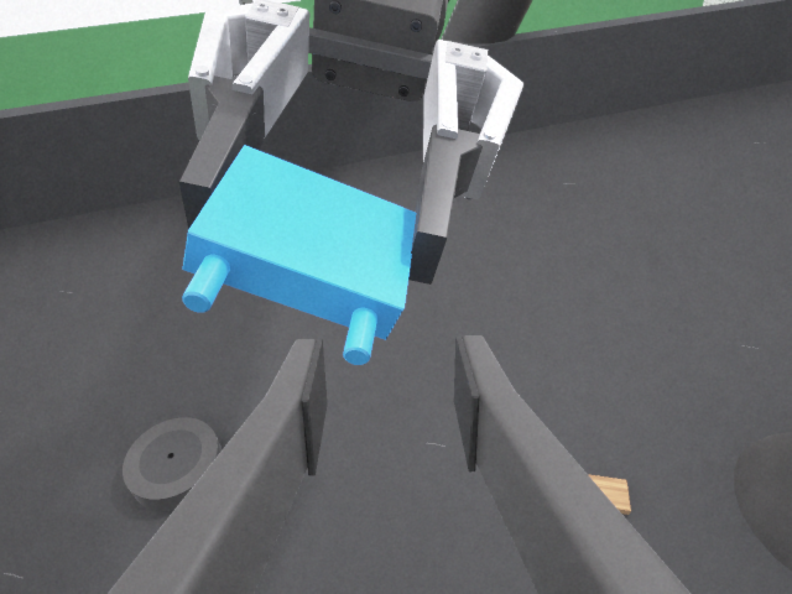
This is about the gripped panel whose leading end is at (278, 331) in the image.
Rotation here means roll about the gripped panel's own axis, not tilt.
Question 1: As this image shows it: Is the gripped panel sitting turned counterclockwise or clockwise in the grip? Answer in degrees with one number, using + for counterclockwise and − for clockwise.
-11

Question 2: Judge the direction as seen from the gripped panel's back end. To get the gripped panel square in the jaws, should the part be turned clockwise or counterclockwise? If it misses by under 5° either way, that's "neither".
Clockwise

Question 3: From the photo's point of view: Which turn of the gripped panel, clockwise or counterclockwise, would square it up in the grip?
Counterclockwise
